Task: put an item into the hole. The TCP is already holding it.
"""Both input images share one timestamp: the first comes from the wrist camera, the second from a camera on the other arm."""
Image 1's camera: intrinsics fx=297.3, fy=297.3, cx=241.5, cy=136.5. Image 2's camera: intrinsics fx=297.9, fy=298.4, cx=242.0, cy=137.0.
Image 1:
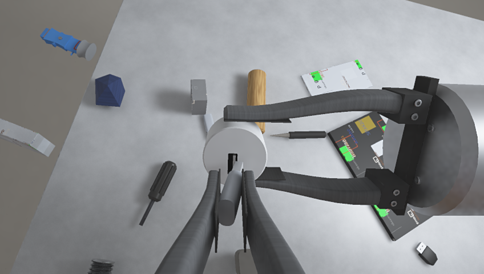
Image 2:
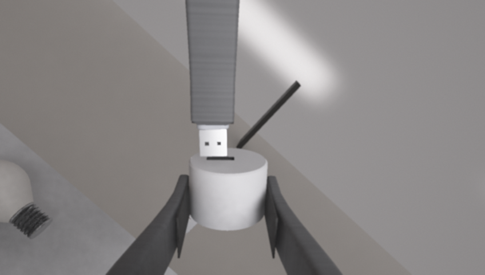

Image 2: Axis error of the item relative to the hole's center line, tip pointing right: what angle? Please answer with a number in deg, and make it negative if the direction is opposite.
2

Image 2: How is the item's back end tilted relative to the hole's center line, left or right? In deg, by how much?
left, 2 degrees

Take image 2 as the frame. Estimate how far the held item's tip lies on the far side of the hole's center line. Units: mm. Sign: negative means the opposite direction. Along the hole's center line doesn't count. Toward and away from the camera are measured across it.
-3.5

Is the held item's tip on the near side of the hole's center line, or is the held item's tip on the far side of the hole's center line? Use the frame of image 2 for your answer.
near side

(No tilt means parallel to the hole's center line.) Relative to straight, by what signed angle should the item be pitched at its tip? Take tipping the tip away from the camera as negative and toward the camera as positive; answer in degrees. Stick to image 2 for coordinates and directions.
-9°

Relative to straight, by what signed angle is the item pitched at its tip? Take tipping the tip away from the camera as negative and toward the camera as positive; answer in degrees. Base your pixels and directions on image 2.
+9°
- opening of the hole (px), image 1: (232, 164)
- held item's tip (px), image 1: (238, 171)
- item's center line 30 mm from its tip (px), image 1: (229, 201)
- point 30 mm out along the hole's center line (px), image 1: (232, 191)
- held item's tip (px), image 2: (213, 155)
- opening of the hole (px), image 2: (220, 158)
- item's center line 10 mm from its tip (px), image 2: (212, 133)
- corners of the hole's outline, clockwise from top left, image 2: (207, 156), (234, 156), (234, 160), (206, 160)
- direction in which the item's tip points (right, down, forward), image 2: [0.01, 0.99, 0.11]
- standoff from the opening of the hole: 2.5 mm
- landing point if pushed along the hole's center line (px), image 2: (213, 160)
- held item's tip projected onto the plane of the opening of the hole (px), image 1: (238, 169)

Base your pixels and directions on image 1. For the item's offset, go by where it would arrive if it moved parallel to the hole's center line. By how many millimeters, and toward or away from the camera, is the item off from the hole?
3.3 mm away from the camera.

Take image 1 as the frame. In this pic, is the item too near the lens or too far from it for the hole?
Too far
